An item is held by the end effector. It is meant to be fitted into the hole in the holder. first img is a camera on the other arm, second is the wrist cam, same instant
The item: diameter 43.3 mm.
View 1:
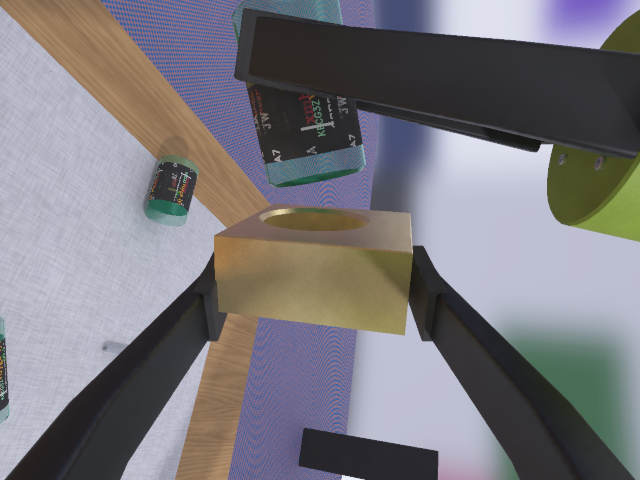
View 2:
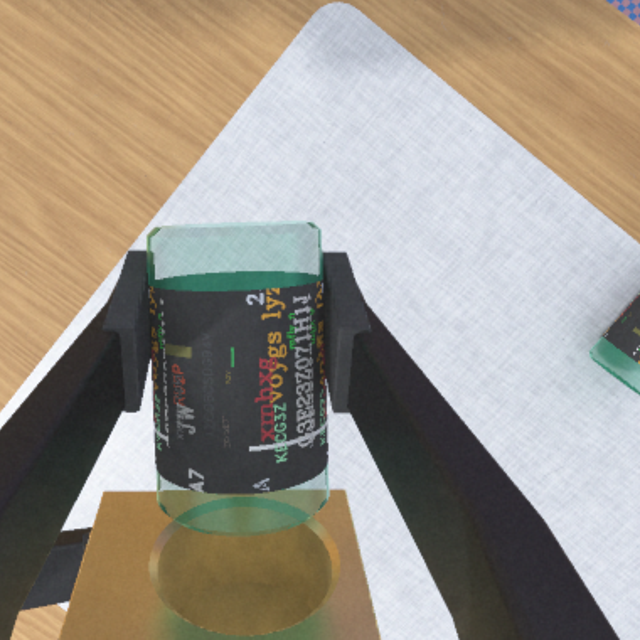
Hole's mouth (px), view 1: (314, 218)
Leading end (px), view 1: (317, 177)
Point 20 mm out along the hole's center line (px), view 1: (316, 173)
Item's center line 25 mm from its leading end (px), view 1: (306, 119)
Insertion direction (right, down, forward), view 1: [-0.04, 0.97, 0.26]
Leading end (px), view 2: (243, 499)
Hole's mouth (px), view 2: (244, 557)
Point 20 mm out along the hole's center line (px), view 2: (243, 490)
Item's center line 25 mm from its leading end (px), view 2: (239, 401)
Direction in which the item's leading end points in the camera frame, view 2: [0.03, 1.00, 0.04]
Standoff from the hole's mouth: 18 mm
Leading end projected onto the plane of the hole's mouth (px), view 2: (243, 558)
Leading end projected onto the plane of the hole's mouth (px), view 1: (316, 218)
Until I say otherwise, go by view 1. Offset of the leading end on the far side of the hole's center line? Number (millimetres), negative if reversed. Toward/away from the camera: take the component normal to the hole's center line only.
0
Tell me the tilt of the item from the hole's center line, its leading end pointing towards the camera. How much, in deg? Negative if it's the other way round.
1
